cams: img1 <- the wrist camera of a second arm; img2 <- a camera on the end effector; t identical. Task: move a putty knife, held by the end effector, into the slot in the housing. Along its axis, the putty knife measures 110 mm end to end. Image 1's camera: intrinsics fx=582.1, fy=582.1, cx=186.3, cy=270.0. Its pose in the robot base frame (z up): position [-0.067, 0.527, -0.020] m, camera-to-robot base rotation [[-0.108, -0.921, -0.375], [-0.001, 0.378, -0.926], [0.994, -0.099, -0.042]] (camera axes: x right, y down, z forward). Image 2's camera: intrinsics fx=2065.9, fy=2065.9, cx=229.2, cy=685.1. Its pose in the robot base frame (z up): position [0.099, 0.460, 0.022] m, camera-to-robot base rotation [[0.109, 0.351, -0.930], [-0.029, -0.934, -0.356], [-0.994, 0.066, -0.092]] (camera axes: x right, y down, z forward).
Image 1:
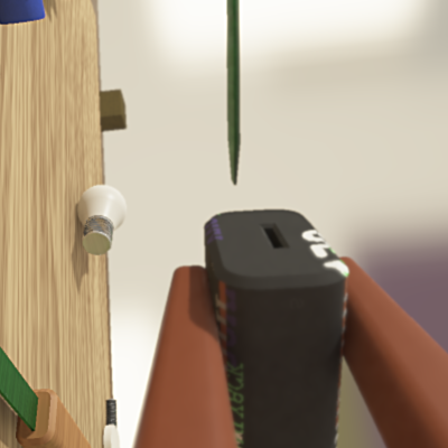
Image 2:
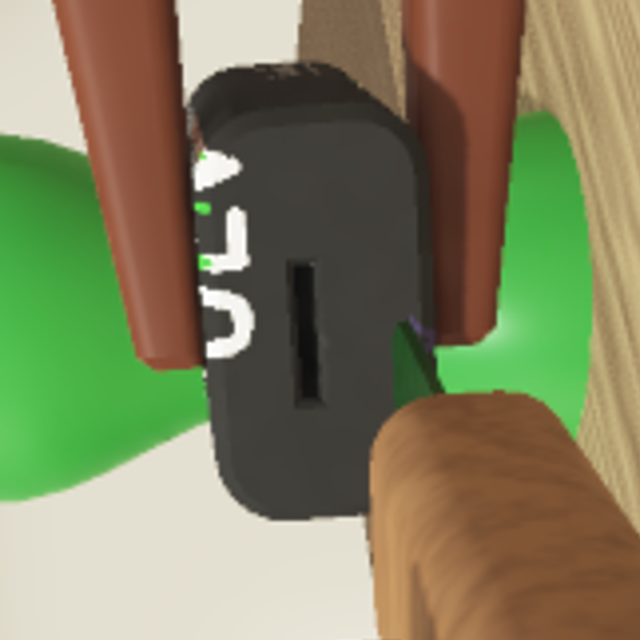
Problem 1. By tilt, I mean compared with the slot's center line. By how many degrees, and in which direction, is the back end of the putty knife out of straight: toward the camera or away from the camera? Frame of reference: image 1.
2.1°, away from the camera

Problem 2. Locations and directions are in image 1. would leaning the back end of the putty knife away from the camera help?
no

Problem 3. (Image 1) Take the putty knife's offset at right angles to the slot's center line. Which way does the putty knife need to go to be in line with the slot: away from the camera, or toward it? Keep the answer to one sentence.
It needs to go toward the camera.
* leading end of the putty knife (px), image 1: (233, 182)
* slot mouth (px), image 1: (273, 235)
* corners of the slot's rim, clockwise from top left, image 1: (262, 224), (272, 224), (285, 246), (274, 247)
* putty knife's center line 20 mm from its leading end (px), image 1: (233, 73)
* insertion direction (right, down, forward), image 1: [0.04, 0.93, 0.38]
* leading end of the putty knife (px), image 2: (395, 368)
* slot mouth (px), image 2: (307, 334)
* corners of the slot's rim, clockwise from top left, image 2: (293, 266), (313, 264), (321, 400), (302, 402)
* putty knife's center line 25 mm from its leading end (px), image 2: (428, 441)
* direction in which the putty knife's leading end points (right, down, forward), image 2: [-0.04, -0.39, 0.92]
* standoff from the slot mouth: 10.6 mm
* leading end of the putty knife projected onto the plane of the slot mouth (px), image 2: (383, 346)
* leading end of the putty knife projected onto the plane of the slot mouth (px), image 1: (234, 234)
